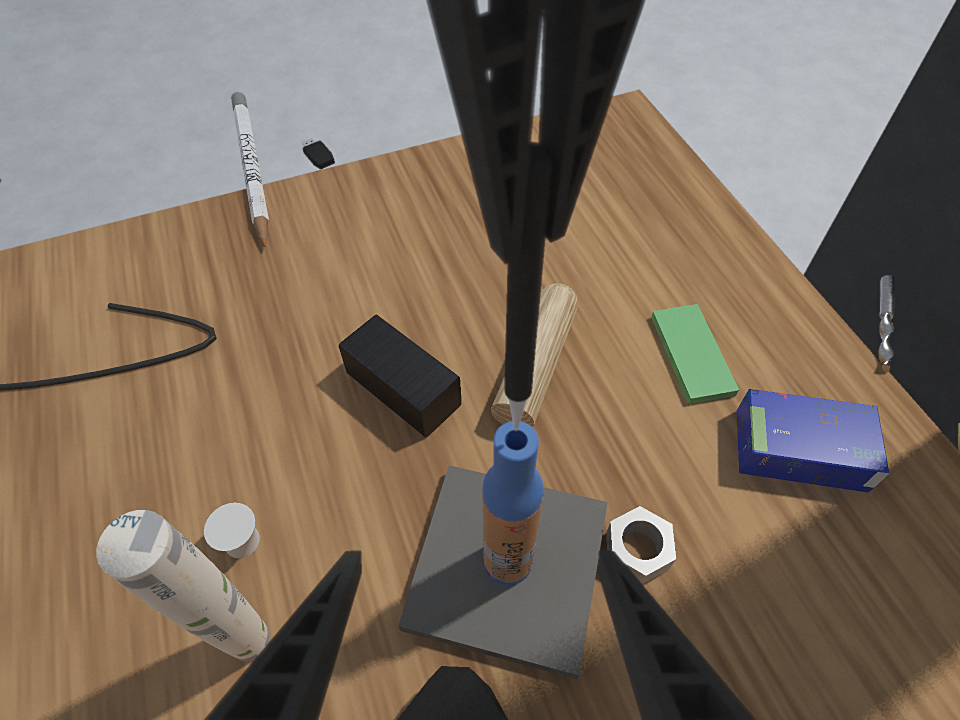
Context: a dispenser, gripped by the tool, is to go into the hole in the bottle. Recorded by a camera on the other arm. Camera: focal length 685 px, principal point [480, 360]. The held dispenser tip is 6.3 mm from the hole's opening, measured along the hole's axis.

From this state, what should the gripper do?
It's lined up and straight, so guide it straight in.
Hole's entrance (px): [516, 439]
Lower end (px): [515, 429]
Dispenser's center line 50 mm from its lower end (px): [522, 318]
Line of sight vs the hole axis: 28 degrees
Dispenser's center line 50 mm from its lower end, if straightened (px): [523, 318]
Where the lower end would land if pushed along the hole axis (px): [515, 439]
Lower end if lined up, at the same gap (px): [516, 429]
